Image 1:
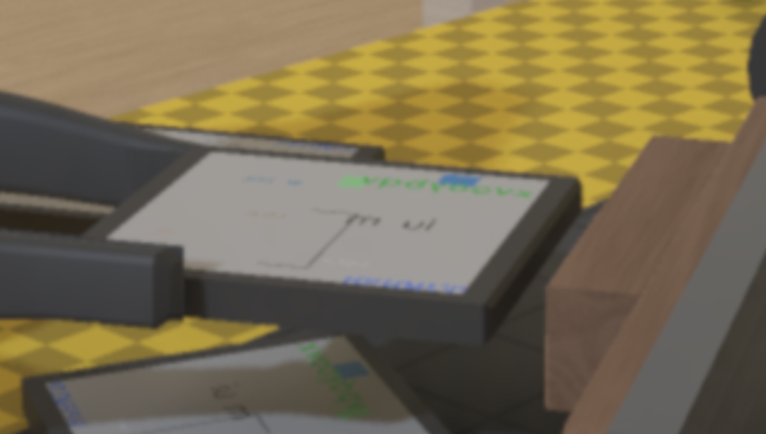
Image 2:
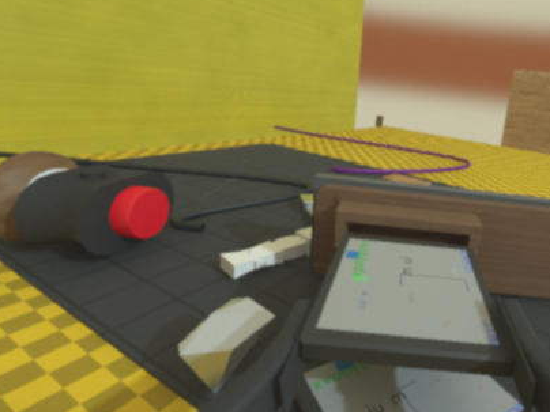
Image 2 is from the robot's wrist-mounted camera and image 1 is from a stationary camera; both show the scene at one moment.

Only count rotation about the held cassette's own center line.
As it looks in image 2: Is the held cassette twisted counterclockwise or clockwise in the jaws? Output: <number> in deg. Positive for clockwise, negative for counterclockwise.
6

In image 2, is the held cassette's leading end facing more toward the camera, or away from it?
away
